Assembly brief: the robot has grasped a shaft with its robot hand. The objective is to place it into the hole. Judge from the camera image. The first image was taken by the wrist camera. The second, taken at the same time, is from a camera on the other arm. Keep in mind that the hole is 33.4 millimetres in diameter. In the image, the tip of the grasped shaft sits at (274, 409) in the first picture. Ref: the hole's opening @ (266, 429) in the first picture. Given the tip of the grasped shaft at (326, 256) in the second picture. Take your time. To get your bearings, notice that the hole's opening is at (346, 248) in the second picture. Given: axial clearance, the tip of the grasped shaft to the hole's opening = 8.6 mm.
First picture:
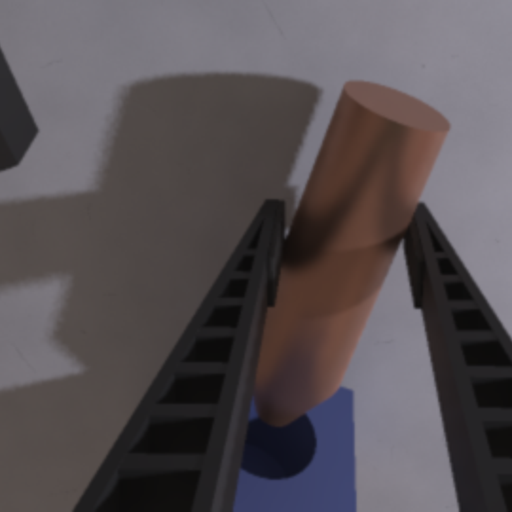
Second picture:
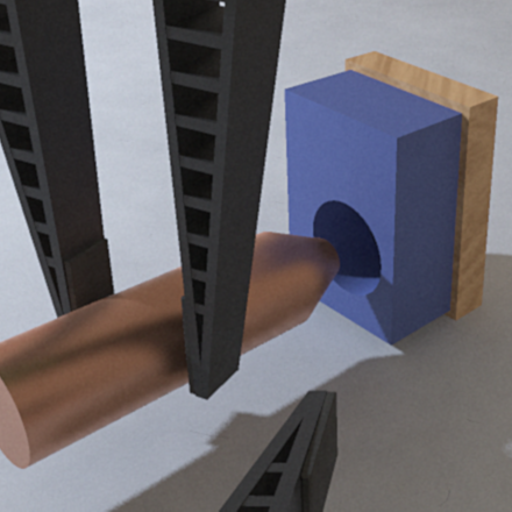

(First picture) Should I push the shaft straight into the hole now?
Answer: Yes. It's lined up and straight, so guide it straight in.
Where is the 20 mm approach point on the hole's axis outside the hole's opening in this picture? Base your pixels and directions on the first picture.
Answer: (286, 378)
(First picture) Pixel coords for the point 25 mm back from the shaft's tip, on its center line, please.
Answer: (300, 343)
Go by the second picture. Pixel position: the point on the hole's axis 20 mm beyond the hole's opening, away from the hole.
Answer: (298, 270)
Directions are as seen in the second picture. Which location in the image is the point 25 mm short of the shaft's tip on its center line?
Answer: (263, 286)
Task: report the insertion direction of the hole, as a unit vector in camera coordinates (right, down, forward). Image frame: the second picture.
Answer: [0.65, -0.30, 0.69]
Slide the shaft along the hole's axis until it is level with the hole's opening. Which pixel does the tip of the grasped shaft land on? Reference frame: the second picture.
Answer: (346, 247)
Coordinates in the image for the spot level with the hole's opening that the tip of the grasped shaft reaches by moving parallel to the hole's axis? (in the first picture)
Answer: (265, 430)
